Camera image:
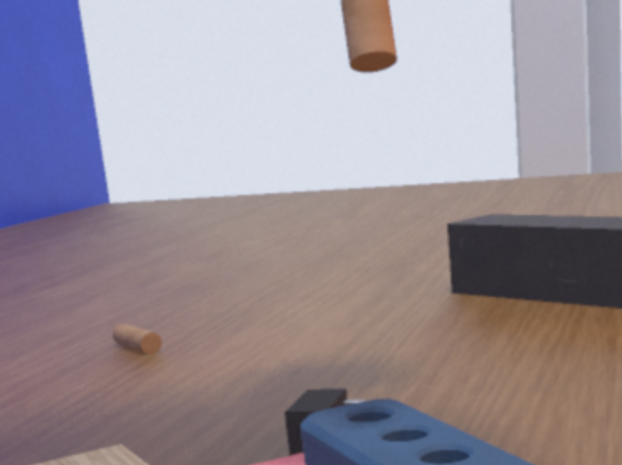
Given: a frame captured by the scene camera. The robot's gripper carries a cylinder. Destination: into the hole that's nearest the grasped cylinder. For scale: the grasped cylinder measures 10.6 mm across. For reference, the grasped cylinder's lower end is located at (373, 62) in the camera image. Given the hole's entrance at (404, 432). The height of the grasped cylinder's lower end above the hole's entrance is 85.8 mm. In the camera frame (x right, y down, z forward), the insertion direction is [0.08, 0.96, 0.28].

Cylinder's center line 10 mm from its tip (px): (367, 18)
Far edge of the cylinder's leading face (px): (374, 72)
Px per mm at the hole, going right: 4.1
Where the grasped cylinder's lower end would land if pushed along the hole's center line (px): (404, 434)
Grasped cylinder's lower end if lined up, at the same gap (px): (373, 62)
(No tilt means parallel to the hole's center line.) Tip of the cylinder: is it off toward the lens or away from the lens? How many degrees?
Toward the lens, 22°
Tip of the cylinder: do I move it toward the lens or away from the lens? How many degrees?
Away from the lens, 22°
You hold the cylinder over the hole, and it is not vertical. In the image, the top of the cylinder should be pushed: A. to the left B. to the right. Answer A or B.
B
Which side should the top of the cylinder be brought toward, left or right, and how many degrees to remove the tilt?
Right, 3°
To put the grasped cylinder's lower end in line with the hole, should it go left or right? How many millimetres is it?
Right, 0.1 mm
